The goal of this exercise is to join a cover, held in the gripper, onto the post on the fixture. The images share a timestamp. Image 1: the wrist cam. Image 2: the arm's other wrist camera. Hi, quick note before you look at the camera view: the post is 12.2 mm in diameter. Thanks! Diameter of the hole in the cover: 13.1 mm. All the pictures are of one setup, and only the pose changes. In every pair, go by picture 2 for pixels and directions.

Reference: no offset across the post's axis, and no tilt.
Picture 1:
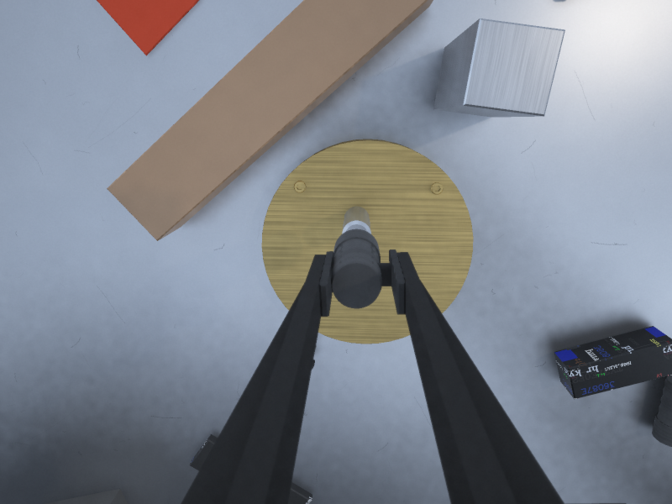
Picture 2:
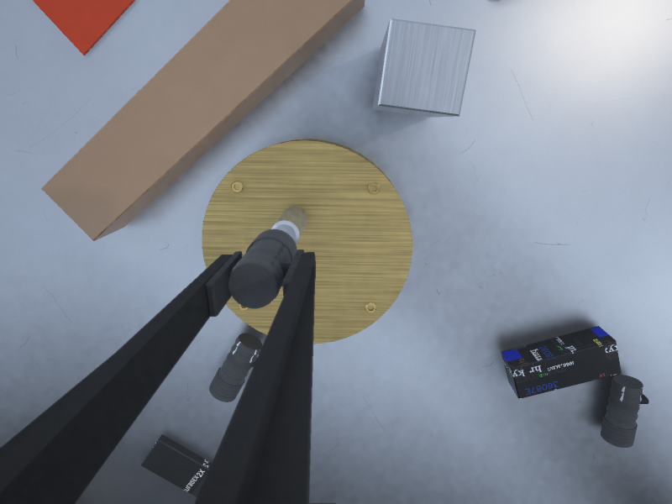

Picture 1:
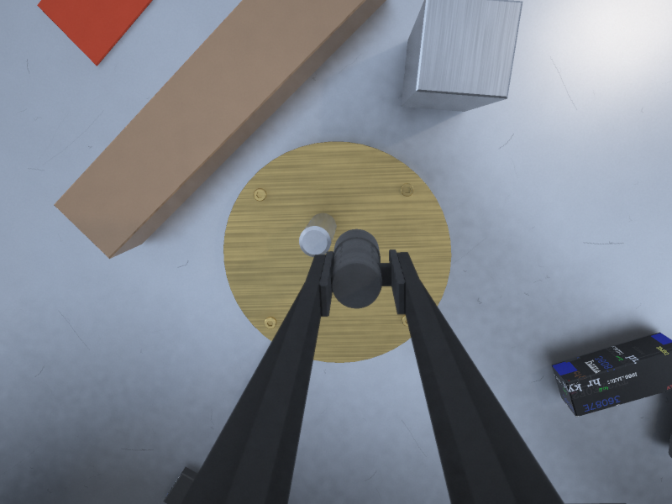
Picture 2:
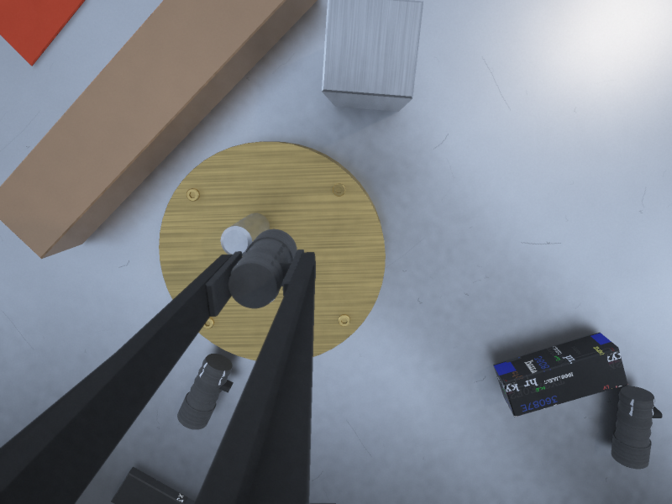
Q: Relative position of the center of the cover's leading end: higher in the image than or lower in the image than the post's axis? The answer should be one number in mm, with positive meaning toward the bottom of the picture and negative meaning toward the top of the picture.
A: 1.8
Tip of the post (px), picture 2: (235, 242)
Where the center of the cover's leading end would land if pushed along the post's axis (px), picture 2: (277, 247)
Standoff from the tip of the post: 5.0 mm
